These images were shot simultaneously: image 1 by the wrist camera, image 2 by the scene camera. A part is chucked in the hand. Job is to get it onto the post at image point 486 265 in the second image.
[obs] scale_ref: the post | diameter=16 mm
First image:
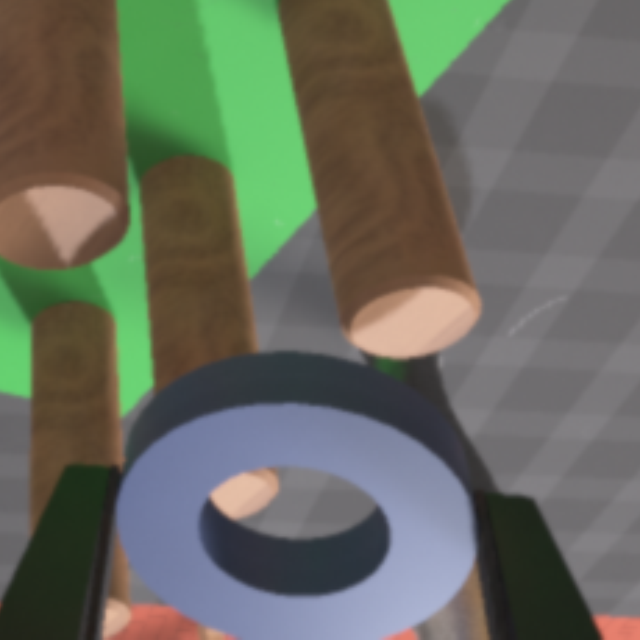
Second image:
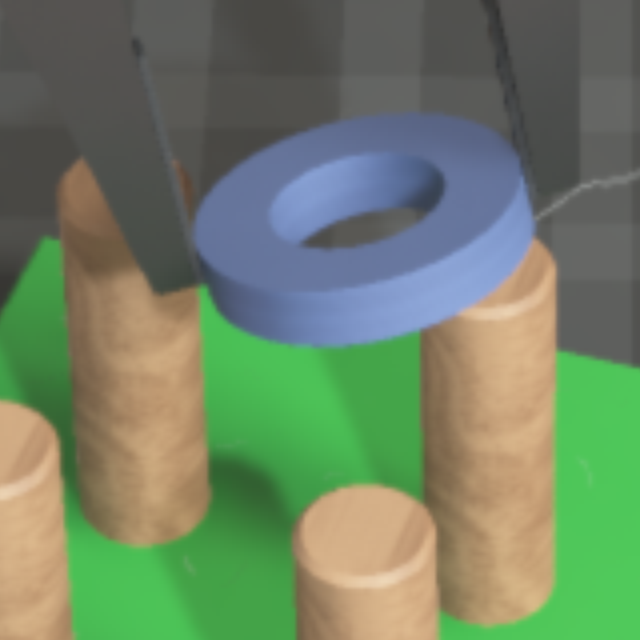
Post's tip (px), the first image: (412, 323)
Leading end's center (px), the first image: (293, 476)
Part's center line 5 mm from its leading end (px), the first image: (293, 514)
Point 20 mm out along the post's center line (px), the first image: (455, 494)
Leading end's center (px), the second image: (371, 256)
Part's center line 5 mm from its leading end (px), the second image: (362, 219)
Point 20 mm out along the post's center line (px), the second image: (486, 139)
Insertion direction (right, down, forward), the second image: [-0.03, 0.71, 0.70]
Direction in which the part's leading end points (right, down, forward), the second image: [0.17, 0.83, 0.53]
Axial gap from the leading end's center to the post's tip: 13 mm
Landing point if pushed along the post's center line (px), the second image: (373, 335)
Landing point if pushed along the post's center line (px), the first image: (277, 373)
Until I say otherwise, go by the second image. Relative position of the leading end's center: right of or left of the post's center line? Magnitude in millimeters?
13 mm left
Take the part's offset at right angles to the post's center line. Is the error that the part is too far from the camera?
No
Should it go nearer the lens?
No
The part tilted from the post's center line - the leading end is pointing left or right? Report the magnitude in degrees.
11° right
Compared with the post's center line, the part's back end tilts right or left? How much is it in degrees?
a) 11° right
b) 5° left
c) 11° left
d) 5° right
c
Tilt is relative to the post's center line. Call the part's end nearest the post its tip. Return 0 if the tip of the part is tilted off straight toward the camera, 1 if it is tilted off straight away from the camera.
0
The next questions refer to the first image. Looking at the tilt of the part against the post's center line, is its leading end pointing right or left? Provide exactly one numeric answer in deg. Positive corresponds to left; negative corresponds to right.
-6
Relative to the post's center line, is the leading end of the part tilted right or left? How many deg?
6° right
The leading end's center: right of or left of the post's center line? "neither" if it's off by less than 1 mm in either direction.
Left
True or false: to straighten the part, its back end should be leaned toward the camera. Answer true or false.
false
